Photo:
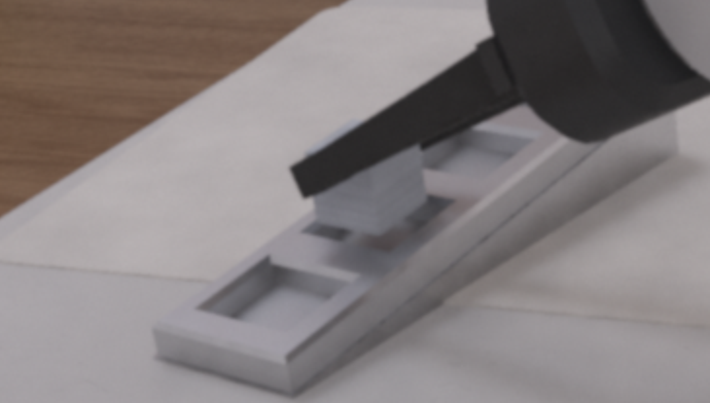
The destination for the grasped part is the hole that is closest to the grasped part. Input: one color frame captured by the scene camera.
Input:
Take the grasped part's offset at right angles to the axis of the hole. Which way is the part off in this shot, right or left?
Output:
It's off to the left.
